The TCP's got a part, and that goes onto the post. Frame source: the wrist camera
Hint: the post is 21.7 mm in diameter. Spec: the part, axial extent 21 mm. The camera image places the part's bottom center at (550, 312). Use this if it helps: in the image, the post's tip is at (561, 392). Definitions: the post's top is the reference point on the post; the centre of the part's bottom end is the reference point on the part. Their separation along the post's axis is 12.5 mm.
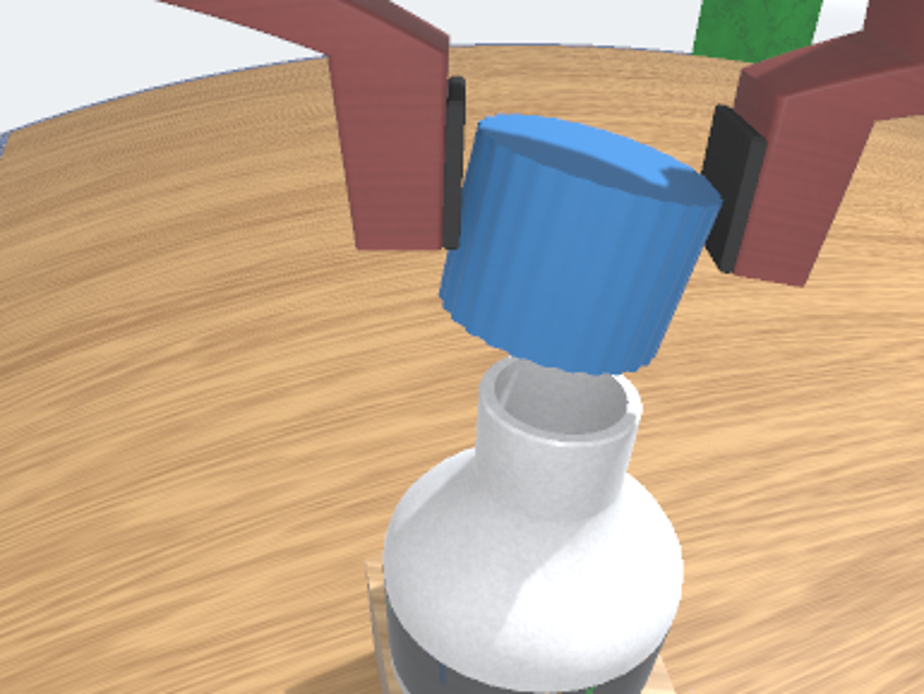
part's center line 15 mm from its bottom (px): (586, 203)
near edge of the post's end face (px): (555, 440)
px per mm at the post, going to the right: 7.6
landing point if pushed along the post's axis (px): (539, 393)
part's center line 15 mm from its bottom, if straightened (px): (565, 202)
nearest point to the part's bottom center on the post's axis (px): (574, 312)
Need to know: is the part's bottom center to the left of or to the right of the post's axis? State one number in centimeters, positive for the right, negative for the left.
-0.28
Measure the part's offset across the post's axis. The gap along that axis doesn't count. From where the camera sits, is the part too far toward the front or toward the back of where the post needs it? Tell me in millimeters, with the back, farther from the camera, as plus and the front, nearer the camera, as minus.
-1.0 mm
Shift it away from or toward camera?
Away
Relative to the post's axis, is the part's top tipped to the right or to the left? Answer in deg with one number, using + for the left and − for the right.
-9
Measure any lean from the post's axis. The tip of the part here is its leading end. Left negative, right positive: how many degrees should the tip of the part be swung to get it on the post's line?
9°
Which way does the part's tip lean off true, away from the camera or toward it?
Toward
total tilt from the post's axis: 10 degrees
